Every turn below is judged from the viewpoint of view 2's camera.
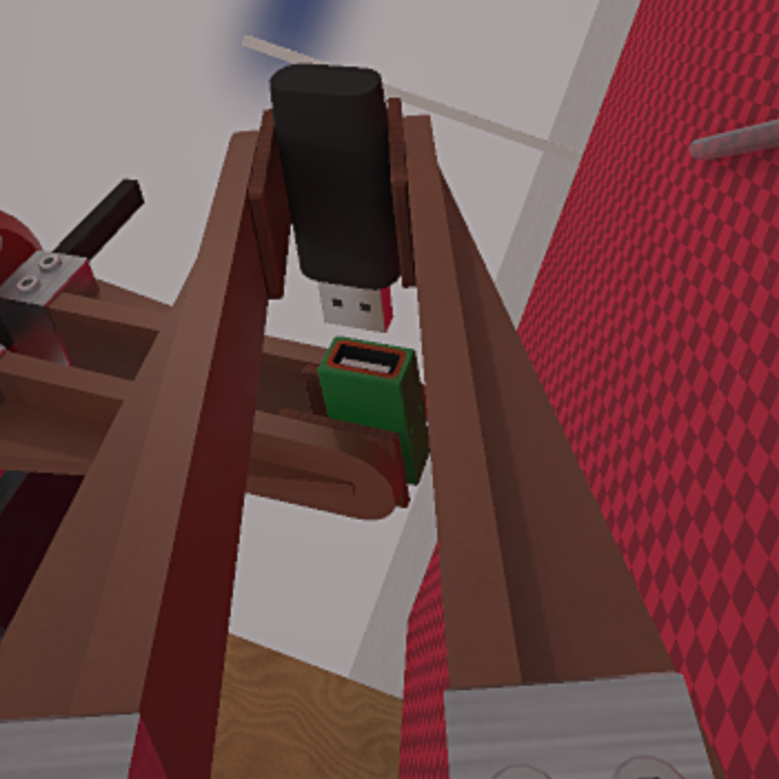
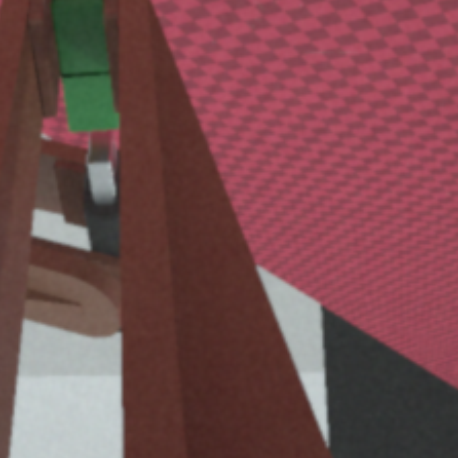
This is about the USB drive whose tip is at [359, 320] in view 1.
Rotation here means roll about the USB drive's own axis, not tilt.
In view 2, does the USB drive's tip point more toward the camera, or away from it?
toward
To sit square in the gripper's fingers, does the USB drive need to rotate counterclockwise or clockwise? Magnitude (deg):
20° clockwise
